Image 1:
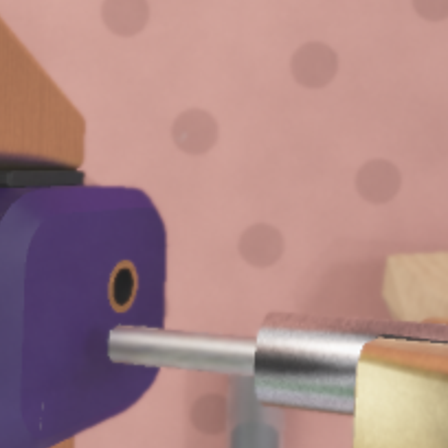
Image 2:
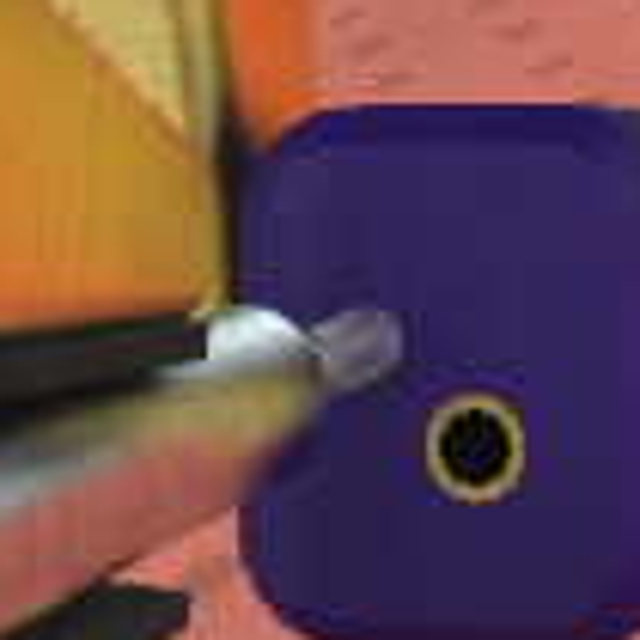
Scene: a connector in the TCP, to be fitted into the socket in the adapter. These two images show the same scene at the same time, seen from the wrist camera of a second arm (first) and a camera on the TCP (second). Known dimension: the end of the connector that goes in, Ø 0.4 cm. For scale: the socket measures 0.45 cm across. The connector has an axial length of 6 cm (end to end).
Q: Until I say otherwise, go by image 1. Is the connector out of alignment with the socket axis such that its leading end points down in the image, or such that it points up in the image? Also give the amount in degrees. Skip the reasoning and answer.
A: 2 degrees down
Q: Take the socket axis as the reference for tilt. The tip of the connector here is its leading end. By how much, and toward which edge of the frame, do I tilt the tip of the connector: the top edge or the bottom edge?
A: 2° toward the top edge
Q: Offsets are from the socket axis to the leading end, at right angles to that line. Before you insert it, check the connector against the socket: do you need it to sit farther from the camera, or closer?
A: Farther
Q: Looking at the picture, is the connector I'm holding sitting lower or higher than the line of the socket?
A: lower
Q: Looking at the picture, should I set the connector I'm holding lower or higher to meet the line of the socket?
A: higher
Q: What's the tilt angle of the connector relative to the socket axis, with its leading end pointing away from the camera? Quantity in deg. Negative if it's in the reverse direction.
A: -5
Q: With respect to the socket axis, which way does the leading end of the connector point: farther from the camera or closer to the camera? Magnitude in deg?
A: 5 degrees closer
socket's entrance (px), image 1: (123, 286)
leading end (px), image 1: (112, 343)
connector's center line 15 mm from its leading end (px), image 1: (241, 355)
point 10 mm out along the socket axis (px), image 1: (198, 294)
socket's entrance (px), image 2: (475, 448)
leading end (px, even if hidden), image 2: (374, 339)
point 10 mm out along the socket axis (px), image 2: (411, 470)
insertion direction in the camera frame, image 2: [0.27, 0.07, 0.96]
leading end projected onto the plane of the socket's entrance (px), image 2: (393, 335)
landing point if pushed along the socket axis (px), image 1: (89, 340)
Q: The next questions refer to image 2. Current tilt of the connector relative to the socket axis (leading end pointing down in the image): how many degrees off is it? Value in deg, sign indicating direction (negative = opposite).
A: -5
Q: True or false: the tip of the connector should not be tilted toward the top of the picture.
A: True
